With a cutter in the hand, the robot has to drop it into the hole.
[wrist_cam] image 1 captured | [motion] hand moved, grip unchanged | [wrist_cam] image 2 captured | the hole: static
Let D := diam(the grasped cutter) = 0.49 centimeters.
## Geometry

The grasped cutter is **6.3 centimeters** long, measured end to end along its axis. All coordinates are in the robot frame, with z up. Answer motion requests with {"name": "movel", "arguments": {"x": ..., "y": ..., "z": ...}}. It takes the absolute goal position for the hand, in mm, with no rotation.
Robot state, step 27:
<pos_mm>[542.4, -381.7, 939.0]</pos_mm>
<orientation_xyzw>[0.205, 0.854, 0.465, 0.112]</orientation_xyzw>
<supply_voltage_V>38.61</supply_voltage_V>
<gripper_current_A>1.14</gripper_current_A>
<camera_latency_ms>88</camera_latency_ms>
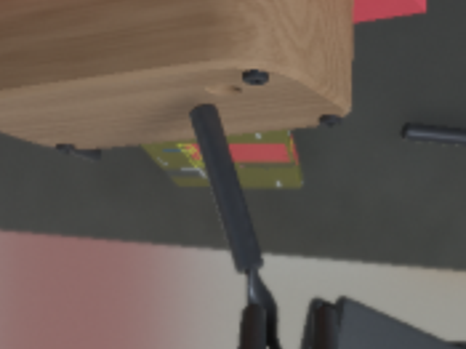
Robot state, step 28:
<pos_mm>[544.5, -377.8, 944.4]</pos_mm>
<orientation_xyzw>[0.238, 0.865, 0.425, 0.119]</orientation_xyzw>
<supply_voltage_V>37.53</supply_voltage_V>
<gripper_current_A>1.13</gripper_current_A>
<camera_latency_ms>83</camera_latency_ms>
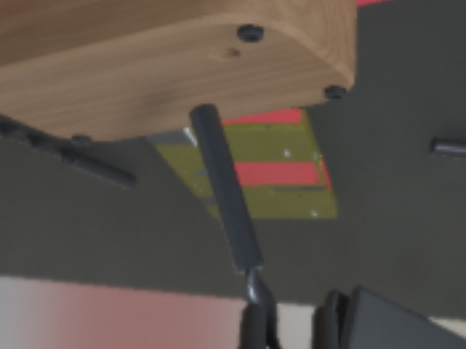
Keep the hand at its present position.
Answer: {"name": "movel", "arguments": {"x": 544.5, "y": -377.8, "z": 944.4}}
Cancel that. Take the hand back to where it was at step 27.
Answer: {"name": "movel", "arguments": {"x": 542.4, "y": -381.7, "z": 939.0}}
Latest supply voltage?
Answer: 37.53 V
